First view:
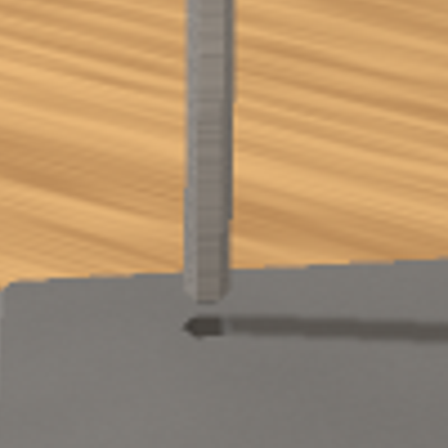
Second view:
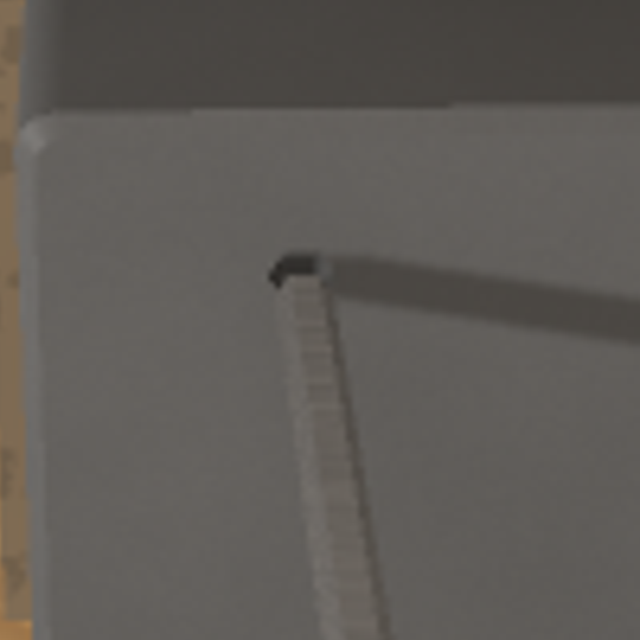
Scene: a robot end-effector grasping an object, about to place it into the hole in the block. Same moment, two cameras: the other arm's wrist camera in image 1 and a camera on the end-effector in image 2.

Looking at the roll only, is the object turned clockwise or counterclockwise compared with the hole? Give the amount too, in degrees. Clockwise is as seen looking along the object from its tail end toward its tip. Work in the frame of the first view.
Can't tell exactly from this view: probably between 20° clockwise and 12° counterclockwise. I'd look again from closer, or from another side.
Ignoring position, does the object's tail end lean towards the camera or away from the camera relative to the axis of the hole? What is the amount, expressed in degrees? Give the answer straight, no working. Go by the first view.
towards, 1°
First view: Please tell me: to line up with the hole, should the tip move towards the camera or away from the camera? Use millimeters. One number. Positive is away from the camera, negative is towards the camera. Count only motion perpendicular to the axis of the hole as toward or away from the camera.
-0.6
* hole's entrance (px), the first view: [209, 326]
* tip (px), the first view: [207, 294]
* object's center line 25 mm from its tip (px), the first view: [210, 35]
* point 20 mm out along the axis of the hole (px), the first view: [204, 122]
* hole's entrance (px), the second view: [302, 276]
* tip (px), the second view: [303, 293]
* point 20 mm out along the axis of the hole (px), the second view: [320, 452]
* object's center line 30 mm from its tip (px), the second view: [348, 583]
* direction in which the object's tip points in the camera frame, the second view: [-0.06, -0.48, 0.87]
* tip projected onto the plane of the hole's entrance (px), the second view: [301, 269]
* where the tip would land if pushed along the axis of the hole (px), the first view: [207, 323]
